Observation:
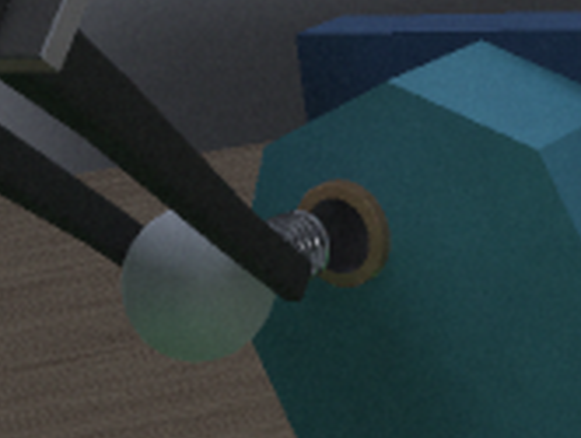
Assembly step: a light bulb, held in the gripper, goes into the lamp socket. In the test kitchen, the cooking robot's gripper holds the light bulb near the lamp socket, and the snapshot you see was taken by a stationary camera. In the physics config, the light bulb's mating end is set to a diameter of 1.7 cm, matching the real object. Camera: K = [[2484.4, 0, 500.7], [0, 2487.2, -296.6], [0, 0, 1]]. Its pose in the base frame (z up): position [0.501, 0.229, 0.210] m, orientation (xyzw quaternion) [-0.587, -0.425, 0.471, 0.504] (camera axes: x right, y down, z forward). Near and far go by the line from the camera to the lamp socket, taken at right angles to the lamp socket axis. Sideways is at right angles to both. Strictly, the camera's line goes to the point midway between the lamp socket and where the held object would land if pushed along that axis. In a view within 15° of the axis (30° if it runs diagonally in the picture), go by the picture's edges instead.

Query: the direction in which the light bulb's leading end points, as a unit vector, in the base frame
[-0.70, 0.71, -0.07]
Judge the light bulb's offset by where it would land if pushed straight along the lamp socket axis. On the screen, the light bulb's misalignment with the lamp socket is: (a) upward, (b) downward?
(a) upward
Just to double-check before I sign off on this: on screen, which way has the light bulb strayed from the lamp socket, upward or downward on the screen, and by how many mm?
Upward, 1.8 mm
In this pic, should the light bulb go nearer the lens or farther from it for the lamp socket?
Nearer
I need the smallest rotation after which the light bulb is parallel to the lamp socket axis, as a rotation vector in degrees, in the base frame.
[3, 3, 3]
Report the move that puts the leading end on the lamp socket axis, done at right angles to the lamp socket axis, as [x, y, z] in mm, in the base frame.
[2.9, 3.2, -0.1]
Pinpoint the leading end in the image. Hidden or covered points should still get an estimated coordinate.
(303, 244)
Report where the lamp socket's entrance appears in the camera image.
(337, 235)
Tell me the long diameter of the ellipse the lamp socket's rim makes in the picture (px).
78
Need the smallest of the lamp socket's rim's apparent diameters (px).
61
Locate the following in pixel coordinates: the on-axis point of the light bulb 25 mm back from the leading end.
(235, 269)
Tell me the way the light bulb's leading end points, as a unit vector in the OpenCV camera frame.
[0.56, -0.04, 0.83]
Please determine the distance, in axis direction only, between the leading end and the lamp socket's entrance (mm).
7.9
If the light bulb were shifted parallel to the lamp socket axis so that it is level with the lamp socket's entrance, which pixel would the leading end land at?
(322, 234)
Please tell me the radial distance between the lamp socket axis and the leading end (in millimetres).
4.3
